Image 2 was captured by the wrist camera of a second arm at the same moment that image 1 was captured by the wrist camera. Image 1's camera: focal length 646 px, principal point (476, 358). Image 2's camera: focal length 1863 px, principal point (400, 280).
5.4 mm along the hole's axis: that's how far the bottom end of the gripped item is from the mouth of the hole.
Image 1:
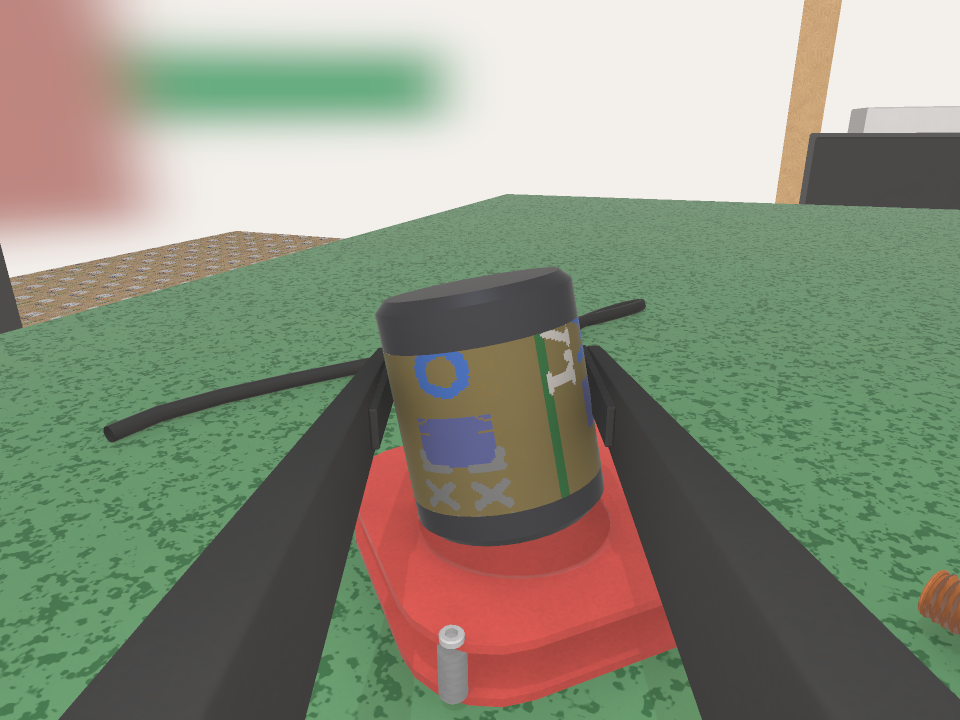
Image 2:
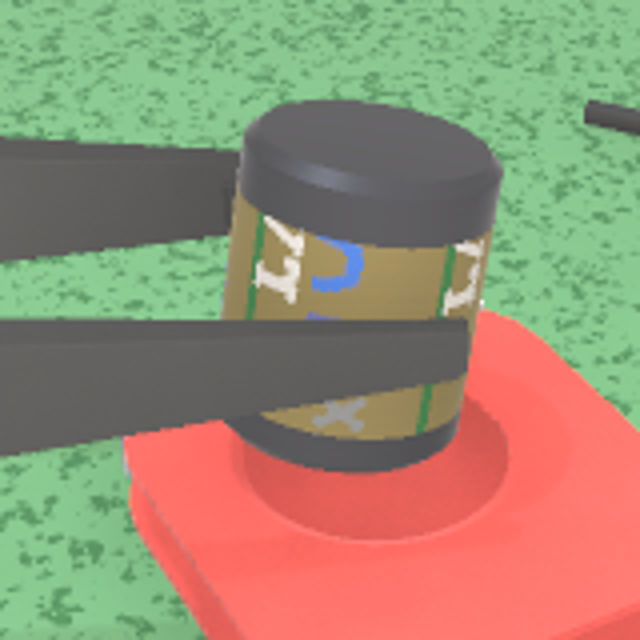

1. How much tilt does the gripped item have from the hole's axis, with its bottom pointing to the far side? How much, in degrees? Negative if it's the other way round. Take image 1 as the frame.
-9

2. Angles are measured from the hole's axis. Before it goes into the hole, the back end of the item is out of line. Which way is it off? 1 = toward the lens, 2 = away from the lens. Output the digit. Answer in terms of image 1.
2

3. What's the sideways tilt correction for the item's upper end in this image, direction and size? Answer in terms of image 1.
Right, 10°

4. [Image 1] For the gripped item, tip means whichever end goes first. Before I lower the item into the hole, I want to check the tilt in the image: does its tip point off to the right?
Yes

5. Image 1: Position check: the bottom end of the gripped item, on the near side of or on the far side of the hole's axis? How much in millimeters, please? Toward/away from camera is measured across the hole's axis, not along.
near side, 6.6 mm

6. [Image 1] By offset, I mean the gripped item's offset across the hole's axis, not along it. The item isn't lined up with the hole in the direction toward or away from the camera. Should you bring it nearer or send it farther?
Farther
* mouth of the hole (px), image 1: (513, 509)
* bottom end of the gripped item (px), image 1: (512, 504)
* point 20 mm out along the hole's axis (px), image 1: (514, 425)
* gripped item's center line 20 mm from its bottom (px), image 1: (494, 411)
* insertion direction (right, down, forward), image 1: [0.01, 0.94, 0.35]
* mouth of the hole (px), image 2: (376, 446)
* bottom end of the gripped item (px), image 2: (333, 418)
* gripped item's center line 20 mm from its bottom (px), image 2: (351, 299)
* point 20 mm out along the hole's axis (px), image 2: (376, 341)
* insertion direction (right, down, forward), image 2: [-0.01, 0.83, 0.56]
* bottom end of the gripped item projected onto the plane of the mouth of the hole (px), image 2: (333, 446)
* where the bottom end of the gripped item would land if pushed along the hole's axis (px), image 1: (511, 527)

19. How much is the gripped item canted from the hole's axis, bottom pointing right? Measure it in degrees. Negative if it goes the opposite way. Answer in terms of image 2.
-8

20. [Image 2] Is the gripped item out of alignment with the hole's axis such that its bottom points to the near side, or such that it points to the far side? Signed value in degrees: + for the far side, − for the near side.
-11

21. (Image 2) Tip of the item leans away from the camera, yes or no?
No

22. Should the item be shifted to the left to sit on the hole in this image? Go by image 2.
No

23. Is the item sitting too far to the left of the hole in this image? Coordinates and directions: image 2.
Yes
